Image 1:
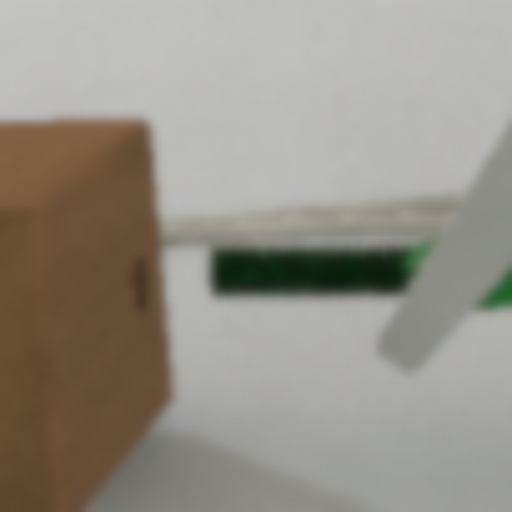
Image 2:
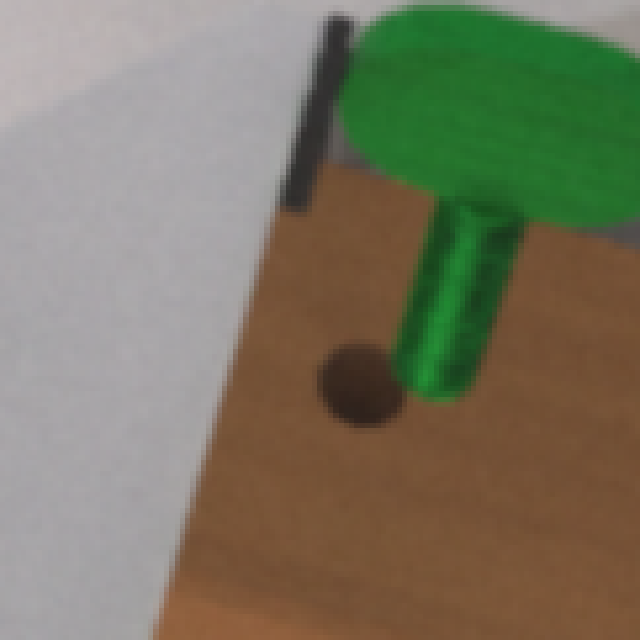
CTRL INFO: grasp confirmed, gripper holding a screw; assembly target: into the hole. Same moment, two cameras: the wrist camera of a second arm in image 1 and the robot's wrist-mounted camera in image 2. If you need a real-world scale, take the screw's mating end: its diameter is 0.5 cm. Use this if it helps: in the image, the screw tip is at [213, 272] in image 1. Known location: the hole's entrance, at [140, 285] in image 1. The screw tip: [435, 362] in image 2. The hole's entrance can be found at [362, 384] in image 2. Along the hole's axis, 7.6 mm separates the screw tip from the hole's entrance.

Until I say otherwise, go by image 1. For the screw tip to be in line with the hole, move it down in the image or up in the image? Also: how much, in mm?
down, 1 mm

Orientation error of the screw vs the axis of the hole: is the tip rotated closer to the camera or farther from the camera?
closer

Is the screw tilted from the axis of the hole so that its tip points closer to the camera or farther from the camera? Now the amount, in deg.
closer, 2 degrees

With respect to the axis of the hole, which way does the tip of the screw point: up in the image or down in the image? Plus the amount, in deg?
down, 1 degree

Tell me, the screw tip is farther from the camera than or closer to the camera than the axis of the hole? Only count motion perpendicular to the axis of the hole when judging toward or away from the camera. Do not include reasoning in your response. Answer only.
closer

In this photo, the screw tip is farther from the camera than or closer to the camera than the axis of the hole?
closer
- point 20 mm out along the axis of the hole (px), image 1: [360, 286]
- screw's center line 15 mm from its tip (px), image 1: [383, 271]
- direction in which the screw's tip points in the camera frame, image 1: [-0.92, 0.06, 0.39]
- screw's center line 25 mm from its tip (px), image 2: [519, 90]
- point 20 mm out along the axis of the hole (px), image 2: [430, 187]
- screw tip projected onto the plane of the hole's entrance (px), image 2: [409, 432]
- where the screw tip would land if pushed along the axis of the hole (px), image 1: [130, 272]
